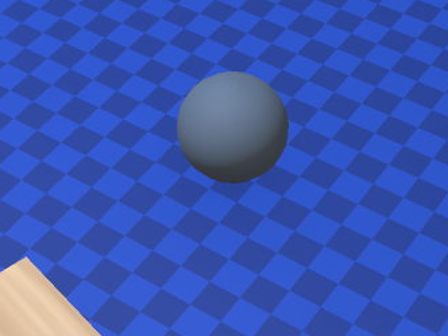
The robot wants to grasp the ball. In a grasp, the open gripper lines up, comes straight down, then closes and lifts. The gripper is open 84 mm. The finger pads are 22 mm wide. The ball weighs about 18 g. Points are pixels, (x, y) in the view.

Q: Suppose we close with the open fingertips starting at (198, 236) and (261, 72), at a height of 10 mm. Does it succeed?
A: Yes.
